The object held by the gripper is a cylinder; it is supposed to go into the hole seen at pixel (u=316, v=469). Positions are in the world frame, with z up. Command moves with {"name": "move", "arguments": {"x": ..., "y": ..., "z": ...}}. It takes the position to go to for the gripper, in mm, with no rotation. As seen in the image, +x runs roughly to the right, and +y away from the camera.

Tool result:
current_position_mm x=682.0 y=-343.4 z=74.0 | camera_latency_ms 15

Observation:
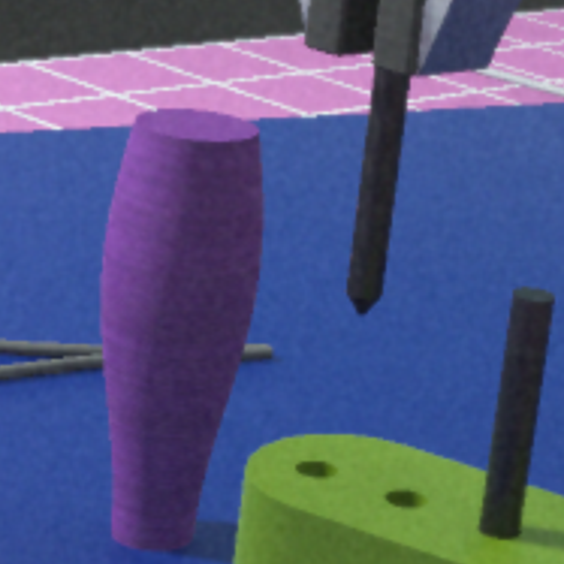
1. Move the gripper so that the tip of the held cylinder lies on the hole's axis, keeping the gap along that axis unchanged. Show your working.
Now at x=682.0 y=-343.4 z=74.0
Move by x=-4.9 y=-29.4 z=0.0
x: 682.0 - 4.9 = 677.1
y: -343.4 - 29.4 = -372.8
z: 74.0 + 0.0 = 74.0
So: {"name": "move", "arguments": {"x": 677.1, "y": -372.8, "z": 74.0}}
